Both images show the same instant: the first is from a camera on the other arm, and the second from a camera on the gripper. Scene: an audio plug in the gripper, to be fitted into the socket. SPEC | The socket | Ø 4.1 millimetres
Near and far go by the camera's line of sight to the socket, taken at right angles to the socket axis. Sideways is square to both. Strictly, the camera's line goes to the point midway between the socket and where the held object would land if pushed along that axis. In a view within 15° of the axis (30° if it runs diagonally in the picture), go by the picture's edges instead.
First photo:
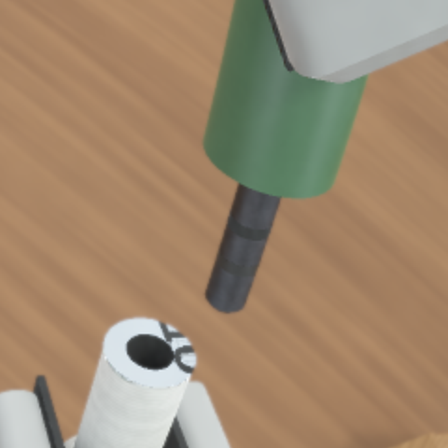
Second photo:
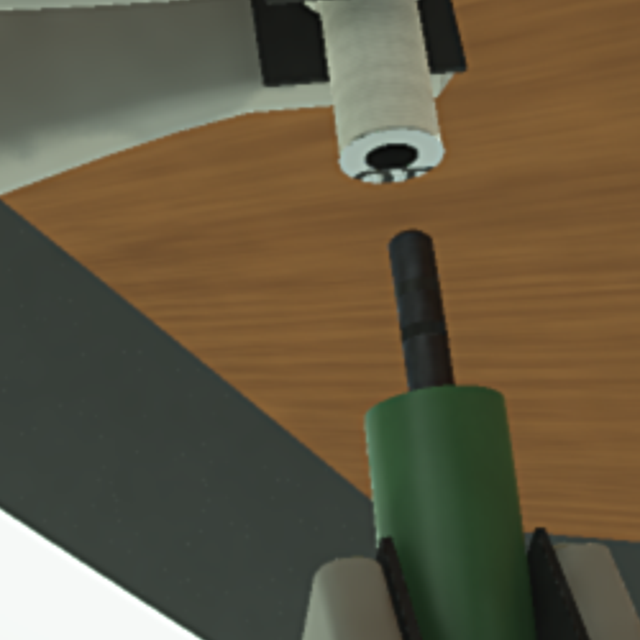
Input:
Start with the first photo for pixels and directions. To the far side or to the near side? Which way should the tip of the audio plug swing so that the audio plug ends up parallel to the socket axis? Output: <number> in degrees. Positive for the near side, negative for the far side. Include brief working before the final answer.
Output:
If it were straight, the audio plug would be seen about 52° from end-on
It's seen about 53° from end-on
Its rear end leans 53 - 52 = 1° to the far side, so its tip points to the near side
Answer: -1

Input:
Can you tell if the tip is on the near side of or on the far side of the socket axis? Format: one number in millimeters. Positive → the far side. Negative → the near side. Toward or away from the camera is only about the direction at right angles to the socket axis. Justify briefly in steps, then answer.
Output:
The first photo: tip at (223, 303), socket at (150, 352)
The second photo: tip at (409, 236), socket at (391, 156)
Let g be the gap along the axis, d the offset away from the first photo's camera, and s the offset to the right in the first photo
s ≈ 4.4 mm
In the first photo it looks 5.6 mm out along the axis: 0.74 g + 0.67 d - 0.02 s = 5.6
In the second photo it looks 0.5 mm across the axis (right is positive): 0.75 d - 0.66 s = 0.5
Solving: g = 3.6 mm, d = 4.5 mm
Answer: 4.5

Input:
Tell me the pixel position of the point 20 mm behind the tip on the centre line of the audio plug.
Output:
(290, 84)

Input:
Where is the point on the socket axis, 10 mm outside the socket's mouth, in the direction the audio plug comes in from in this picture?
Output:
(180, 256)

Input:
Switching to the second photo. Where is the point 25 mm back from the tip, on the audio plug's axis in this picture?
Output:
(453, 558)

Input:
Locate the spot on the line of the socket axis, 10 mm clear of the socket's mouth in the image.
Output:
(408, 280)

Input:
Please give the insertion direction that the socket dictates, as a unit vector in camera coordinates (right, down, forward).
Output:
[0.01, -0.92, 0.39]

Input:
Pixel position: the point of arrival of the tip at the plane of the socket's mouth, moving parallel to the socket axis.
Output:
(403, 195)

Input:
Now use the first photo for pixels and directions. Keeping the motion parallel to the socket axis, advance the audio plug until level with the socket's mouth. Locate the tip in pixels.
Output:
(211, 335)

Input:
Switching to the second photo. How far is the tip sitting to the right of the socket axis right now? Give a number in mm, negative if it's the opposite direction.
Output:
0.5
